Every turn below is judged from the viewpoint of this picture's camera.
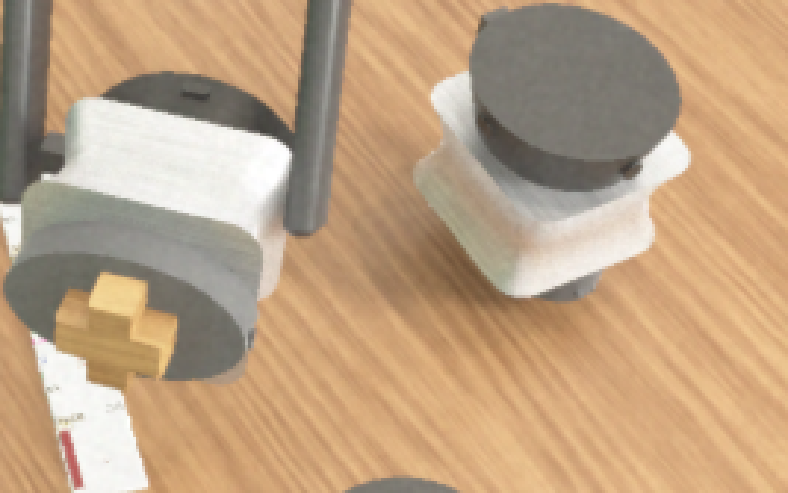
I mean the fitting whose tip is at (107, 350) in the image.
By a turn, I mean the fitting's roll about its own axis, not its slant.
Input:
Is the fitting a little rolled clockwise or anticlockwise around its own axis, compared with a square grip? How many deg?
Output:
9° clockwise
